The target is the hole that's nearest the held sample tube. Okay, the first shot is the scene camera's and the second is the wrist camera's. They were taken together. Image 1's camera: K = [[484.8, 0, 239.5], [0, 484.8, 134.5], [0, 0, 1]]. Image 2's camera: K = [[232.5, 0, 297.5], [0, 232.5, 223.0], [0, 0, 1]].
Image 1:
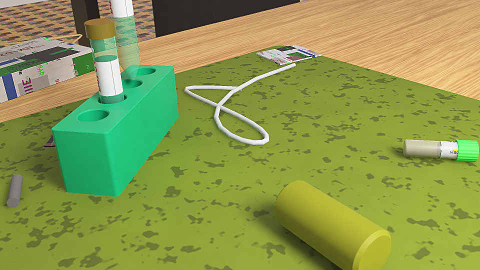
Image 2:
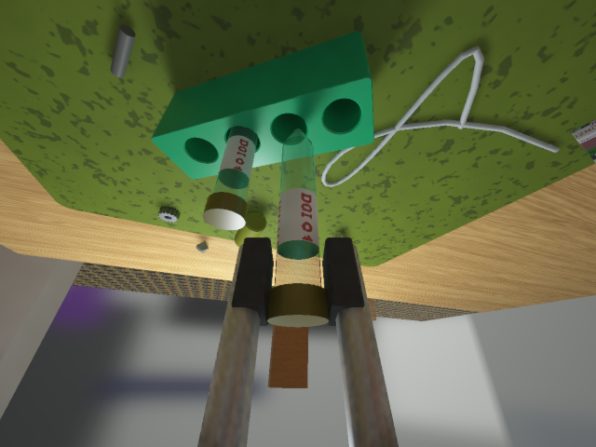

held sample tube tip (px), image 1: (132, 79)
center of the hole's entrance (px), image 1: (128, 83)
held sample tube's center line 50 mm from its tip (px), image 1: (122, 13)
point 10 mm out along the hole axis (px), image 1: (126, 71)
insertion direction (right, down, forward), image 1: [0.03, 0.89, 0.45]
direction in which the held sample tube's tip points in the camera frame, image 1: [0.06, 0.92, 0.39]
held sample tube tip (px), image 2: (298, 131)
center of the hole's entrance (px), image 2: (289, 130)
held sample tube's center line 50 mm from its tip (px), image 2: (298, 203)
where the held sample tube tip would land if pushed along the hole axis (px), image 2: (298, 130)
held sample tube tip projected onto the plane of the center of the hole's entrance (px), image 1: (132, 81)
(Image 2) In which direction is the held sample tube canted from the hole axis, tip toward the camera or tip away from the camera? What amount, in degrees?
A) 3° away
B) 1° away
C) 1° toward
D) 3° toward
A
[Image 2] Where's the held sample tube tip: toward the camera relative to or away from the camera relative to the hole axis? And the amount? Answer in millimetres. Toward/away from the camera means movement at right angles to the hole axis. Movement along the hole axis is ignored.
toward, 0.6 mm
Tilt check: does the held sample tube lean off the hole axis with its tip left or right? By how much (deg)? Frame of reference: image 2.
left, 2°
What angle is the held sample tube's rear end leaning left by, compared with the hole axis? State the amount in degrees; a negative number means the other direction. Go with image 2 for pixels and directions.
-2
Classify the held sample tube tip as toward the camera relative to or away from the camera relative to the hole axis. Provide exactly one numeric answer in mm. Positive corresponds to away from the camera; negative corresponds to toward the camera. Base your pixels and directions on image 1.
3.8
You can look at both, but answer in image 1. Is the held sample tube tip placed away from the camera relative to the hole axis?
yes
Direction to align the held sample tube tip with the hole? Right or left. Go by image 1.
left
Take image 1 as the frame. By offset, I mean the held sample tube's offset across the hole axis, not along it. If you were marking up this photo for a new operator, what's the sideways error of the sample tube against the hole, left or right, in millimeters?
Right, 3.2 mm
